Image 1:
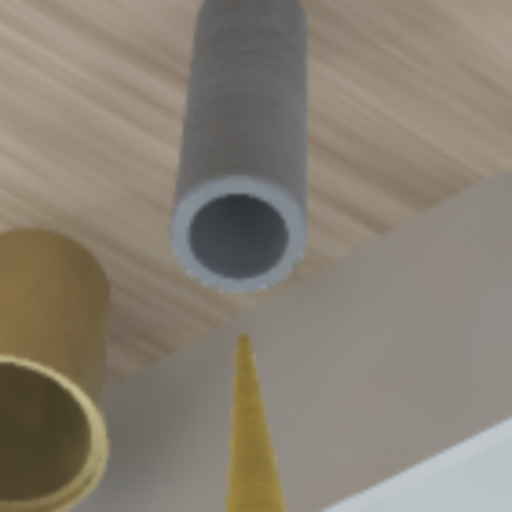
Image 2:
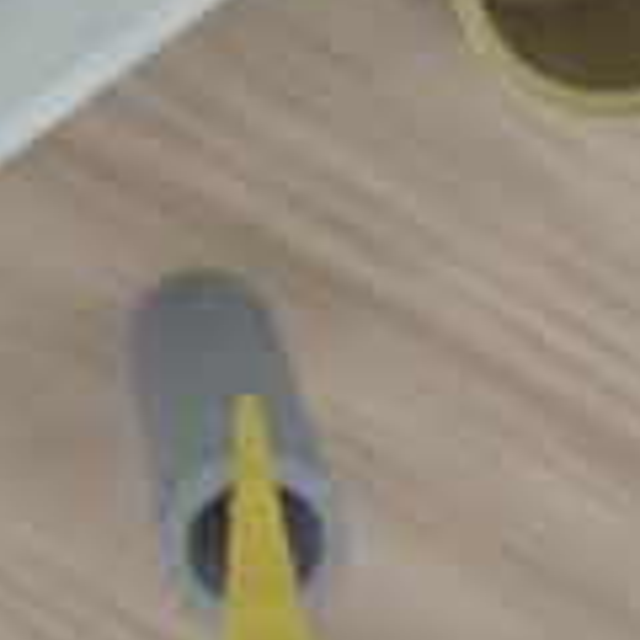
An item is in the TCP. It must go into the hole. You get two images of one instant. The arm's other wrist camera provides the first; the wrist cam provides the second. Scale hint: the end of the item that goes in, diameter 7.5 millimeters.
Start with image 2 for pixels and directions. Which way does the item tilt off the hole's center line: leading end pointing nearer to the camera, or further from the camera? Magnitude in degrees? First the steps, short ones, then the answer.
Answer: If it were straight, the item would be seen about 20° from end-on
It's seen about 28° from end-on
Its back end leans 28 - 20 = 8° further from the camera, so its leading end points nearer to the camera
=> 8 degrees nearer

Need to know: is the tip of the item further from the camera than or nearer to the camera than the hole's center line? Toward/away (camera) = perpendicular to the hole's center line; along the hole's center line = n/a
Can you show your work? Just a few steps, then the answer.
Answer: Image 2: leading end at [248, 401], hole at [255, 545]
Image 1: leading end at [243, 339], hole at [238, 237]
Let g be the gap along the axis, d the offset away from image 2's camera, and s the offset to the right in image 2
s ≈ 2.7 mm
In image 2 it looks -11.8 mm out along the axis: 0.4 g + 0.92 d - 0.01 s = -11.8
In image 1 it looks 12.3 mm out along the axis: 0.53 g - 0.81 d + 0.25 s = 12.3
Solving: g = 1.4 mm, d = -13.4 mm
=> nearer

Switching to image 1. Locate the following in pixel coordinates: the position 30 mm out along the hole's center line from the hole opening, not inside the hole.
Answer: [228, 390]

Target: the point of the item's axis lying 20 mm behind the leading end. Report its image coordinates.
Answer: [249, 421]

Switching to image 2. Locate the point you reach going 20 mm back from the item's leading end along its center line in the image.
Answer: [256, 522]

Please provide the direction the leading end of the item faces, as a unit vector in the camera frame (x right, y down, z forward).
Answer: [0.00, -0.46, 0.89]

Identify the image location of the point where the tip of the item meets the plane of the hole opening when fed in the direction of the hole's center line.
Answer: [246, 395]

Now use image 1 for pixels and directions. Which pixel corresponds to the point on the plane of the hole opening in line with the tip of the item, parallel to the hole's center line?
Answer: [243, 332]
